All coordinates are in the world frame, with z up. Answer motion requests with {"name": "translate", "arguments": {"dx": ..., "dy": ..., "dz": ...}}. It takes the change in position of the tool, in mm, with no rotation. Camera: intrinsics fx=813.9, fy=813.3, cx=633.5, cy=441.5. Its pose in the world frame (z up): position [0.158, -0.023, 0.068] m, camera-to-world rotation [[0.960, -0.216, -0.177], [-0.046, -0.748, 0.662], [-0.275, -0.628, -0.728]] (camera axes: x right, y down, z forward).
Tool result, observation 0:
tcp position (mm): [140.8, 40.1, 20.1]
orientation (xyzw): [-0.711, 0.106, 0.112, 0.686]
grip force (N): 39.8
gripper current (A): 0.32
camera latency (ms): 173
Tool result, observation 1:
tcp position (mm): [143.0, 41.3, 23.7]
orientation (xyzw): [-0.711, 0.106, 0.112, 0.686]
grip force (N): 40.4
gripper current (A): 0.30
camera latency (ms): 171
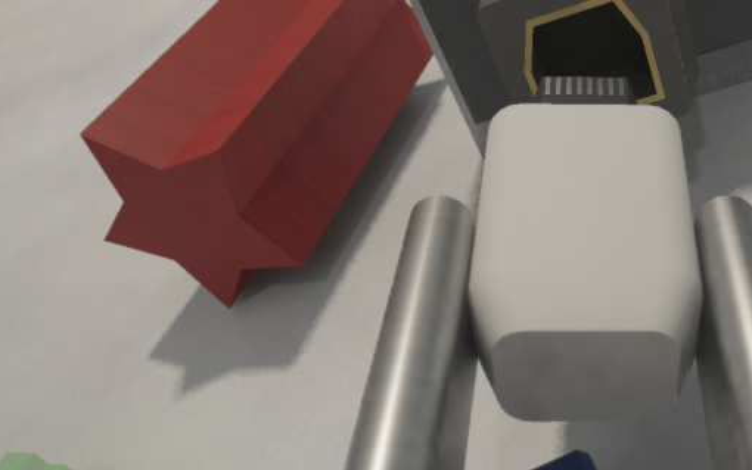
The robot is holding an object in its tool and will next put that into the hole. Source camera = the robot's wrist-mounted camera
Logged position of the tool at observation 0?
[140.8, 40.1, 20.1]
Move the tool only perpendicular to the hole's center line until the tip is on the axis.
{"name": "translate", "arguments": {"dx": 1.3, "dy": 0.0, "dz": 2.4}}
